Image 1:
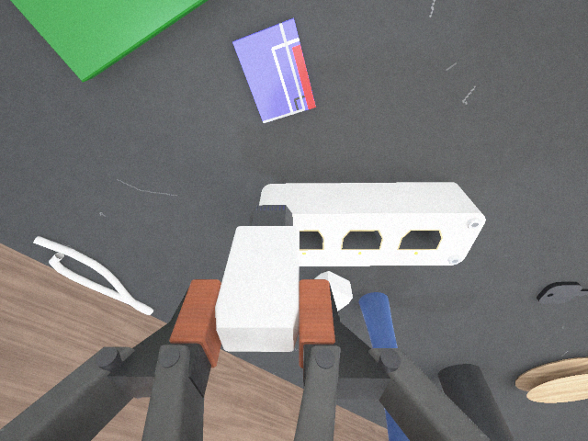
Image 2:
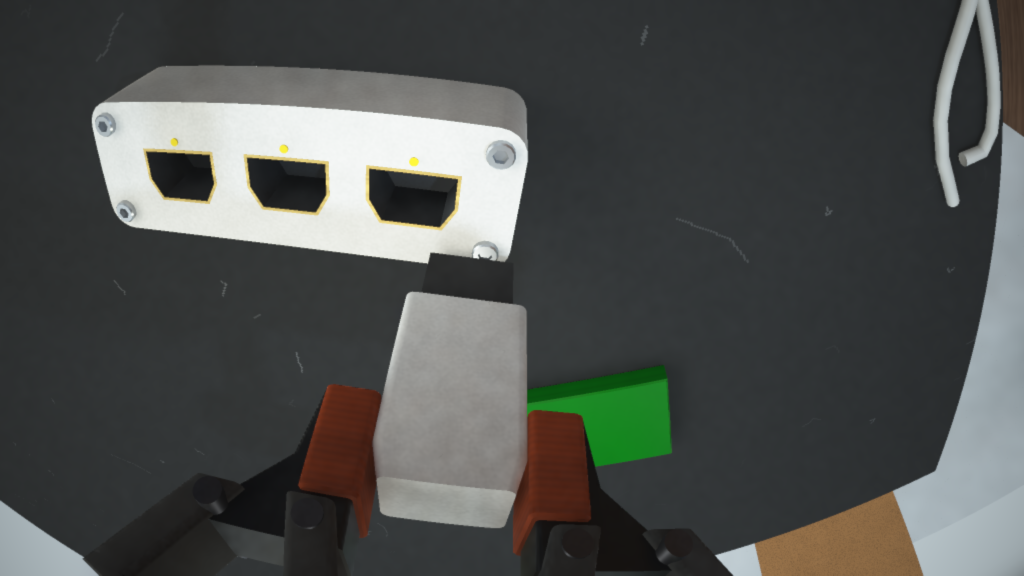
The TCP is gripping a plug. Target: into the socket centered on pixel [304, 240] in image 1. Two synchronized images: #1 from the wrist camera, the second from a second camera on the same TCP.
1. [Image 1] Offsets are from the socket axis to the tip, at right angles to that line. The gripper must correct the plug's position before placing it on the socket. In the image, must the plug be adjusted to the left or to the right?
To the right
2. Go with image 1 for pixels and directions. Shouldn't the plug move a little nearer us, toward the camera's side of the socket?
No
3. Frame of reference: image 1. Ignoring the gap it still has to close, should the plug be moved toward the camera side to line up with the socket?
No
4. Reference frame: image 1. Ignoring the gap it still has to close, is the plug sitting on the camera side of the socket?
Yes
